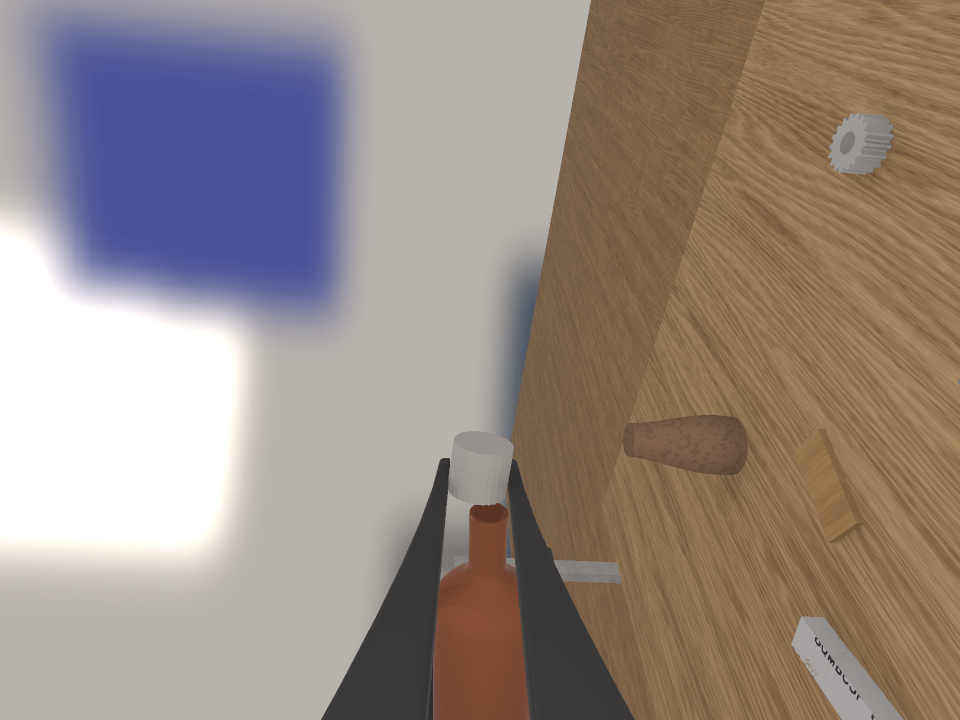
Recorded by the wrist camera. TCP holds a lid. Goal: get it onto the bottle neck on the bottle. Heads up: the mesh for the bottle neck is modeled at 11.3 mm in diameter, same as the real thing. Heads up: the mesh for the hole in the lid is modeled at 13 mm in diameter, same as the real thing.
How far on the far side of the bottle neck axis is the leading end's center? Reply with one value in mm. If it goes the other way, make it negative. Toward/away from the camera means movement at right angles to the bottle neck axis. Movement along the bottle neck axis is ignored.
1.0
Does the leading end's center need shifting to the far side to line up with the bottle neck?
No
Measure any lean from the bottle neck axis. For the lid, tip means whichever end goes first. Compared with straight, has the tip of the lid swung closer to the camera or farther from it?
closer
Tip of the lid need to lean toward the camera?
No
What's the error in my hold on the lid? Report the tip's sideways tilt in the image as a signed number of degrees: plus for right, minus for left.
-7°
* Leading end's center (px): [476, 490]
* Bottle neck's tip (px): [488, 512]
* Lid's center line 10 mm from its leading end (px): [481, 458]
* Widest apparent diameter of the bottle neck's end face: 39 px
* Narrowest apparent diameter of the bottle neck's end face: 23 px
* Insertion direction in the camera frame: [-0.02, 0.93, 0.36]
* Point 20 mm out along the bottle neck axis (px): [490, 450]
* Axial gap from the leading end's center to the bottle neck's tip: 6.4 mm
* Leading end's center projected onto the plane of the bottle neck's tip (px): [476, 509]
